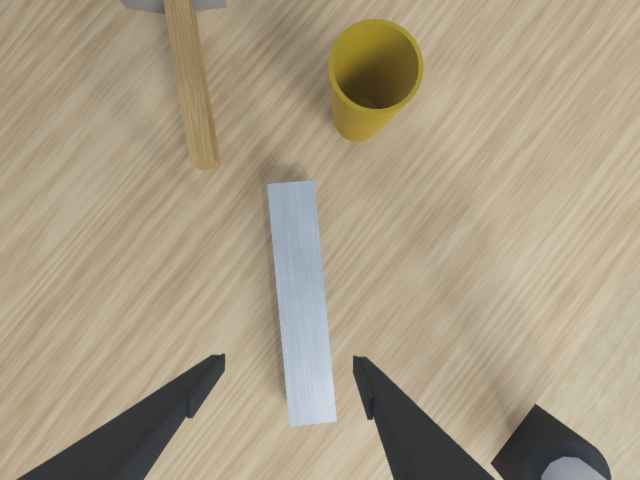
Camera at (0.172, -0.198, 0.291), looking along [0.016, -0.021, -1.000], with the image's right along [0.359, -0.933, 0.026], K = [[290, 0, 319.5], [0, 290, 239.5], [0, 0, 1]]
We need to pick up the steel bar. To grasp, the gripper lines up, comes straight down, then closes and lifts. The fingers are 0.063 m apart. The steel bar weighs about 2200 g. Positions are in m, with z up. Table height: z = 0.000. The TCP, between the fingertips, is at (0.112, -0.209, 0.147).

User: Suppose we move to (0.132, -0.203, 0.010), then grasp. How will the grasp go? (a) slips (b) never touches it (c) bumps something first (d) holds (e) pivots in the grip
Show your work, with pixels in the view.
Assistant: Open fingertips: (270, 281) and (335, 283)
Their height above the table: 0.010 m
Way in: clear.
The fingers overlap it by 0.021 m from their tips.
Width at the pads: 0.043 m
Once gripped, the pads press on it about 5° from head-on.
Weight: about 2200 g
Center of mass: (302, 299), 0.016 m horizontally from the middle of where it's gripped
That's more twist than the pads can resist.
Answer: e
